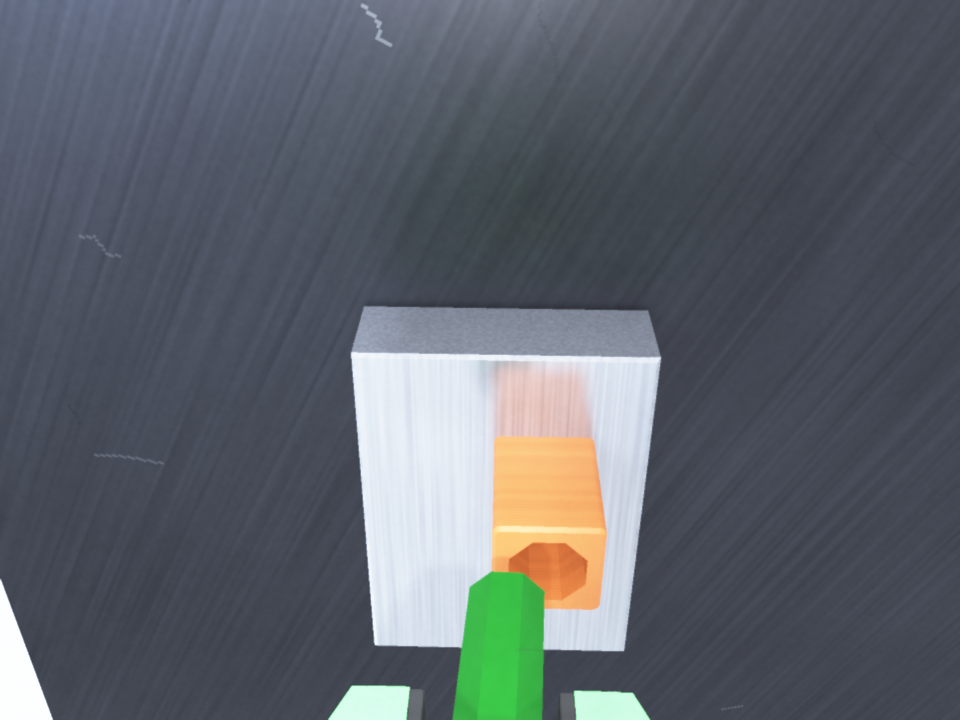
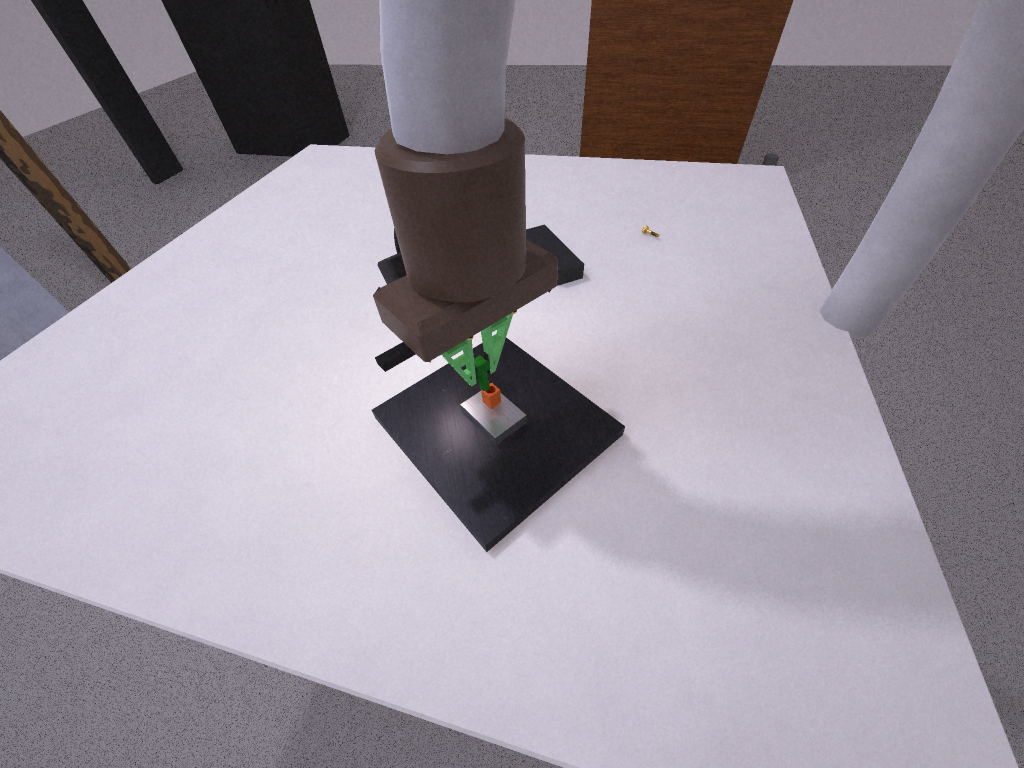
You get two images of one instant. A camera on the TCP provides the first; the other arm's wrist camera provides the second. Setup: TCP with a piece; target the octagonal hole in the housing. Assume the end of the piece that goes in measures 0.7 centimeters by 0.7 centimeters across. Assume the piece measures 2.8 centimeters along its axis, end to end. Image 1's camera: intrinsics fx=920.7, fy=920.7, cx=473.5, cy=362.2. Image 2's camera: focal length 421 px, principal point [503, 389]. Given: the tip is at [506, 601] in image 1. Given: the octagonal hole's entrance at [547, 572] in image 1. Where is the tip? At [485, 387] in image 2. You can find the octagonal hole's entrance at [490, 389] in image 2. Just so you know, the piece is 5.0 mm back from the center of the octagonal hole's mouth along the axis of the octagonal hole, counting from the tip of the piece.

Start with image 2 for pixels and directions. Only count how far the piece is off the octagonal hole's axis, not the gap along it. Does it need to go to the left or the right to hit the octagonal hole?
right
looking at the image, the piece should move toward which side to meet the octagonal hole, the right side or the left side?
the right side
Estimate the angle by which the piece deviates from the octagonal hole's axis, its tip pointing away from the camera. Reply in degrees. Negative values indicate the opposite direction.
-1.3
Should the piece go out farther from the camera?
Yes
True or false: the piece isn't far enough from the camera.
True
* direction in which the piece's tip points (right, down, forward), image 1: [0.08, -0.47, 0.88]
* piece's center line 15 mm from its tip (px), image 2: [481, 373]
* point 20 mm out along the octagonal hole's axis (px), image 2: [488, 371]
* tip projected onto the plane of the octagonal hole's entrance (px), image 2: [485, 391]
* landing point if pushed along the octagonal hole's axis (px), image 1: [506, 563]
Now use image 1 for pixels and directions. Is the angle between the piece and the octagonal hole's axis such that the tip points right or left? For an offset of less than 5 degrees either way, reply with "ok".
ok
